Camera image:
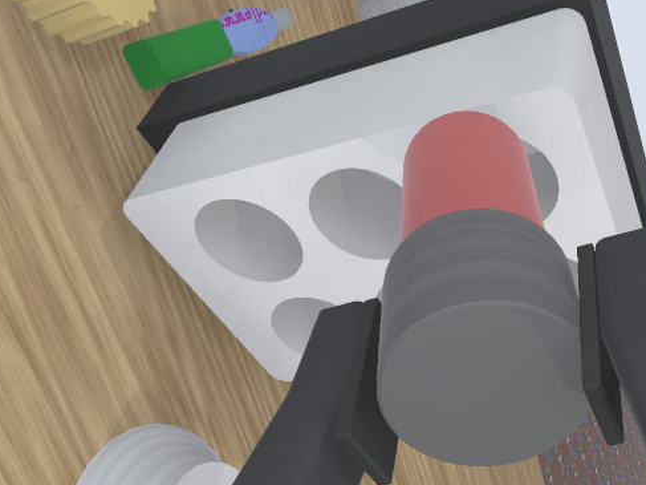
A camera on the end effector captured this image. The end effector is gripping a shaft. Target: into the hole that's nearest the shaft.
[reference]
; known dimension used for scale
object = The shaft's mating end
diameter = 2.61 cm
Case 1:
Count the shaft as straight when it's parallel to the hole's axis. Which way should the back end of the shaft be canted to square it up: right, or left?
It should be canted left.
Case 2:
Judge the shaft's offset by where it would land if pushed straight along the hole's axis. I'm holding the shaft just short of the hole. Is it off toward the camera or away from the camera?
It's off toward the camera.
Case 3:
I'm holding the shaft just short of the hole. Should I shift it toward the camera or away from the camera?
I should shift it away from the camera.
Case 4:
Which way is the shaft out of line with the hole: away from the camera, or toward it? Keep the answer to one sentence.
It is out of line toward the camera.
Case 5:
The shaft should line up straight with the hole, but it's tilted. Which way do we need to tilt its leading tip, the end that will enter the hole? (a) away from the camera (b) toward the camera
b
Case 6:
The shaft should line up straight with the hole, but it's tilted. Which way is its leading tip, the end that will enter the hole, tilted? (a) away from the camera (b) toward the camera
a
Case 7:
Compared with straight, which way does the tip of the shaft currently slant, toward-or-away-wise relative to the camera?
Away from the camera
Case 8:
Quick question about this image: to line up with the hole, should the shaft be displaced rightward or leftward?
It should be displaced rightward.
